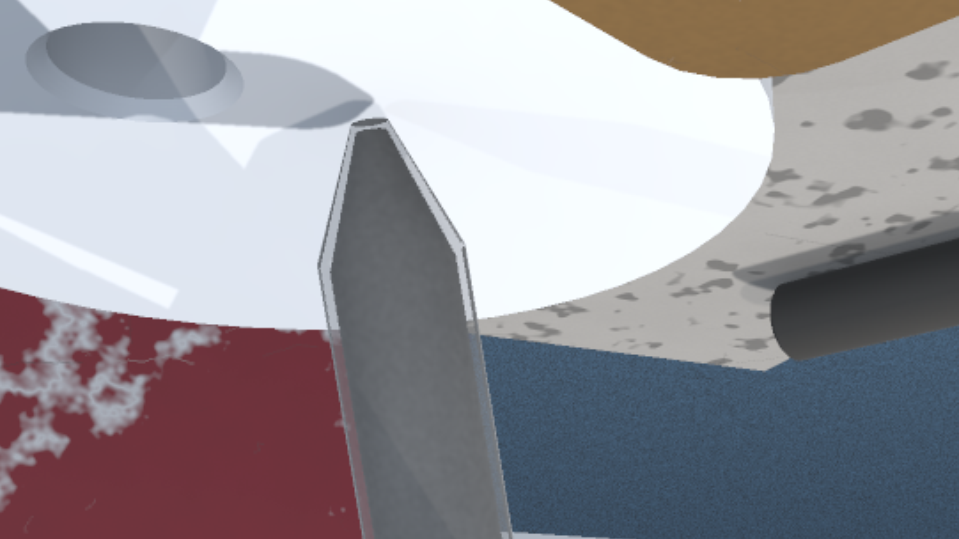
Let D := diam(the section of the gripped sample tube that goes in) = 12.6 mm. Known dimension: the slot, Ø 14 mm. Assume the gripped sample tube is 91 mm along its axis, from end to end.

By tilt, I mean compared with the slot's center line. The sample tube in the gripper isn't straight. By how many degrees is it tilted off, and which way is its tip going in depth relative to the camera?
14°, tip toward the camera

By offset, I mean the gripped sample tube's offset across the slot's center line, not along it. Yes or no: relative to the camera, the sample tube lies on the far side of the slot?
Yes

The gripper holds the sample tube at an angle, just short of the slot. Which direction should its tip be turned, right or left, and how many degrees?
Right, 11 degrees

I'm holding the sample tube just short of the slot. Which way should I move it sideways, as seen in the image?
Left.

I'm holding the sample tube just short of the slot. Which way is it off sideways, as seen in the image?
Right.

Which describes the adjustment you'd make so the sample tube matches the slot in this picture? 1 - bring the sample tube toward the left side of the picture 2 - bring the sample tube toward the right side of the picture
1
